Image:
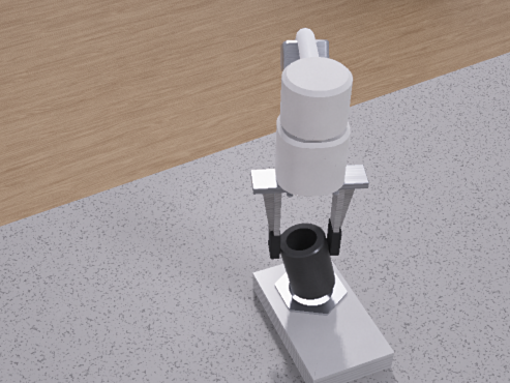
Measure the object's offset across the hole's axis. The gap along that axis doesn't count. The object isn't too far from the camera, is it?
No, it isn't.
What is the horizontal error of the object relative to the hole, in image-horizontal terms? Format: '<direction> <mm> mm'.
right 1.4 mm
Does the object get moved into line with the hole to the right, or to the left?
left
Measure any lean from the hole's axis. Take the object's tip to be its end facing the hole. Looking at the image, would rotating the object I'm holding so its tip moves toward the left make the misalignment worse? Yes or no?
No
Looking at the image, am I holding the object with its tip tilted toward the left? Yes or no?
No
